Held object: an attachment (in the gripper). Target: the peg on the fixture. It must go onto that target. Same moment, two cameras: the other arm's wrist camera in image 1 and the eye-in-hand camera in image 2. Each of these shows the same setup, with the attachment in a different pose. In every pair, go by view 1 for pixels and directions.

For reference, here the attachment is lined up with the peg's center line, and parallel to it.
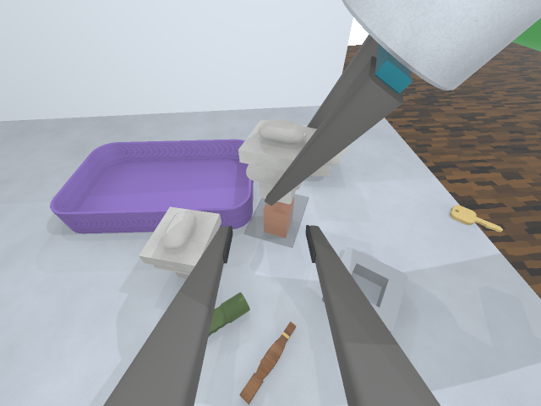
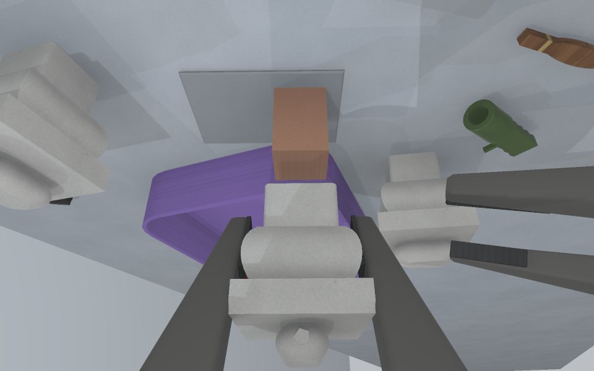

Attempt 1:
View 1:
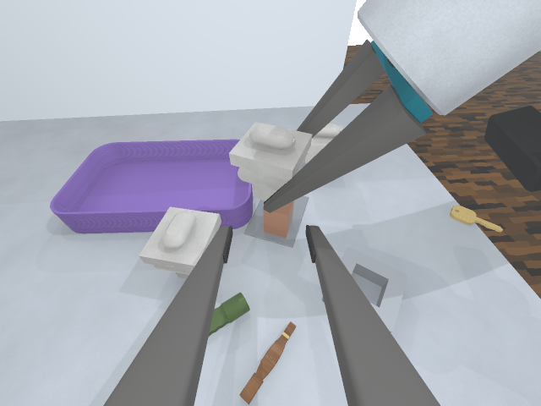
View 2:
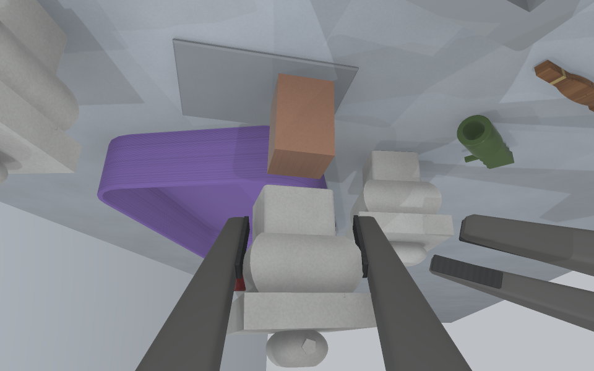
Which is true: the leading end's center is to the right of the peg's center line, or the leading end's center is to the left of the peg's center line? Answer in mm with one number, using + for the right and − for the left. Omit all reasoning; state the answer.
-6

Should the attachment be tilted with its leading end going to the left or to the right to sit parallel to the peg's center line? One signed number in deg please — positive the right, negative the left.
-1

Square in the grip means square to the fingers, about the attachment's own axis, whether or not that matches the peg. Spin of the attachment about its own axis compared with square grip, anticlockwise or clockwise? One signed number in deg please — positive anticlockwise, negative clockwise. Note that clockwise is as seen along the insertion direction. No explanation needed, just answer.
-17

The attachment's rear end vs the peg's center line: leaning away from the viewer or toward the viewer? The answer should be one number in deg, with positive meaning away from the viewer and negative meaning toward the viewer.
-3
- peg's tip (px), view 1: (279, 203)
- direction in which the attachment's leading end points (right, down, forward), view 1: [0.03, 0.63, 0.77]

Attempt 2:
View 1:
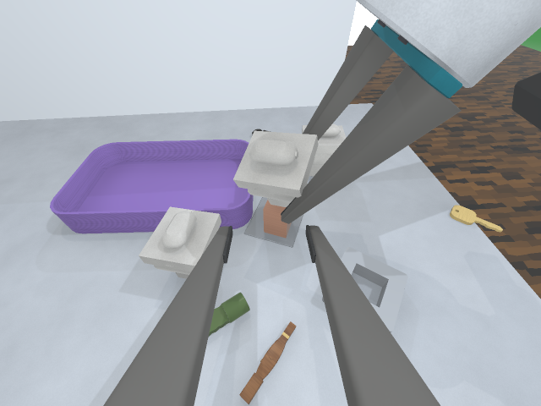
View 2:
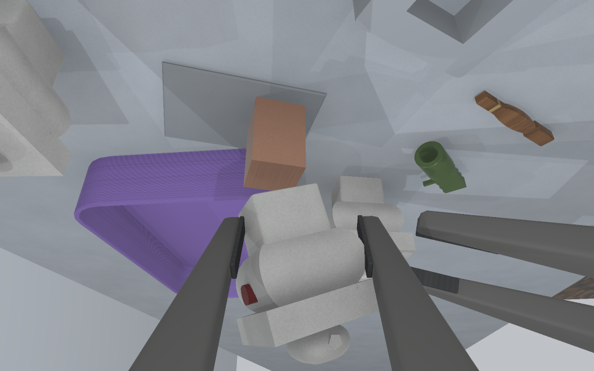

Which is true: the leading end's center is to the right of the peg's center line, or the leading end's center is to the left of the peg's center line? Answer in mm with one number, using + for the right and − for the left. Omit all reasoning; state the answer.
8

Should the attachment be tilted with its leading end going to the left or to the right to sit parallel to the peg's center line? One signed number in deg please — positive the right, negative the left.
-13

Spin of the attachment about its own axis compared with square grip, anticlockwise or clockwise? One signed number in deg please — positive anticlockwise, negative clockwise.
-20

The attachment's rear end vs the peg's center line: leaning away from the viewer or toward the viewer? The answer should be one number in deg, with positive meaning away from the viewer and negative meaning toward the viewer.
-17
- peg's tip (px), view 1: (279, 203)
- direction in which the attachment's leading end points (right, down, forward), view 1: [0.27, 0.43, 0.86]

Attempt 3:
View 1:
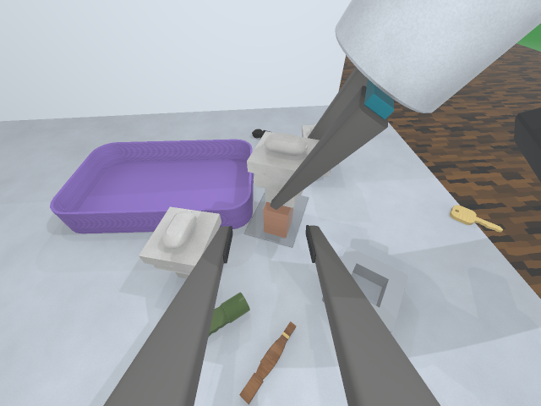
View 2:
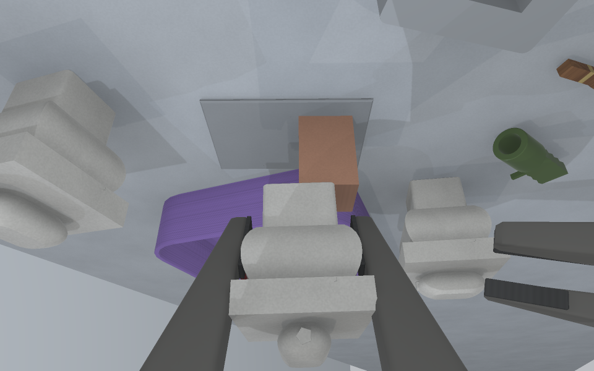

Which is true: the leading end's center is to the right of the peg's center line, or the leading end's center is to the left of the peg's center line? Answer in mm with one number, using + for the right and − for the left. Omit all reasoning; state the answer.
4

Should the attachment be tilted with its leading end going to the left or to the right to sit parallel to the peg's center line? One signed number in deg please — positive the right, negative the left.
0

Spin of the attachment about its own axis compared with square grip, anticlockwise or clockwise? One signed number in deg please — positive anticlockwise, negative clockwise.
0

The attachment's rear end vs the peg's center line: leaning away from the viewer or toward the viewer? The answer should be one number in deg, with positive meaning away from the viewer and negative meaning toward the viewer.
-1
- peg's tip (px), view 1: (279, 203)
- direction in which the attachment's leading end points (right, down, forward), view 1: [0.02, 0.66, 0.75]
